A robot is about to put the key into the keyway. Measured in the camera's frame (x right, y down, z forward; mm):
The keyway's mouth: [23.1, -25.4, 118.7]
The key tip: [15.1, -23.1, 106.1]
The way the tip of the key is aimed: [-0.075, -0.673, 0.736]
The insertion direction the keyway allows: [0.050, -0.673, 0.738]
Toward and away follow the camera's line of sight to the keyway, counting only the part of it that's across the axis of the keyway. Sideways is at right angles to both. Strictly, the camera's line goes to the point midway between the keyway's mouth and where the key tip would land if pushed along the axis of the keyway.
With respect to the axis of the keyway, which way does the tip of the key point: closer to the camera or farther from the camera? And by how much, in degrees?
2° closer
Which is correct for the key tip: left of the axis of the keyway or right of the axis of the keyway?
left
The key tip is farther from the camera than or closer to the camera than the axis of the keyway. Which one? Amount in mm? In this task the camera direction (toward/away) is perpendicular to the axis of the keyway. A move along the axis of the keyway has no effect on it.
8 mm closer
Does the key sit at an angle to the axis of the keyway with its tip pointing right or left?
left
